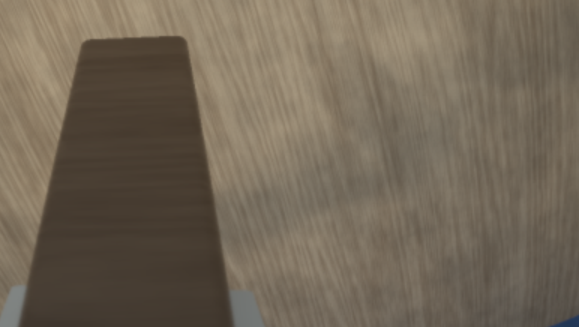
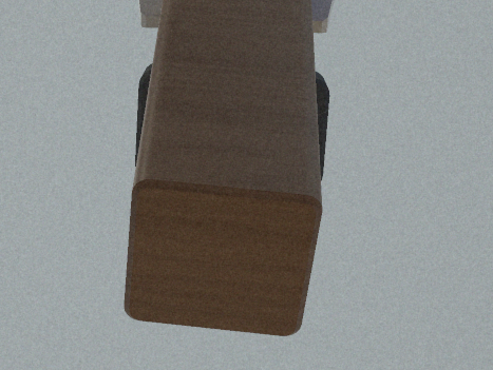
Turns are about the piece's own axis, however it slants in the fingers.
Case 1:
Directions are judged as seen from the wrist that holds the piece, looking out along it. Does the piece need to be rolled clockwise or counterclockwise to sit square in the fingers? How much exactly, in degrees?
clockwise, 4 deg

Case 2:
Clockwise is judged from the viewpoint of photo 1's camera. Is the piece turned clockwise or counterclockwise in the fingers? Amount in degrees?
counterclockwise, 4 deg
